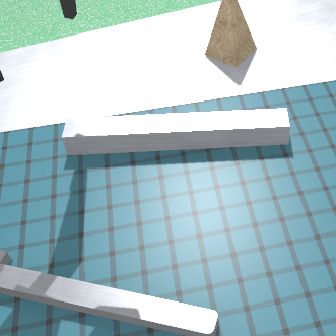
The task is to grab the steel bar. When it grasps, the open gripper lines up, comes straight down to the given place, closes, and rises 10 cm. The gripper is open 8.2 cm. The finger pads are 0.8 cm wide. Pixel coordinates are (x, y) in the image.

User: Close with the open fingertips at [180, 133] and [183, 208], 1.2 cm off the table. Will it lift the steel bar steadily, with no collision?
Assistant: No
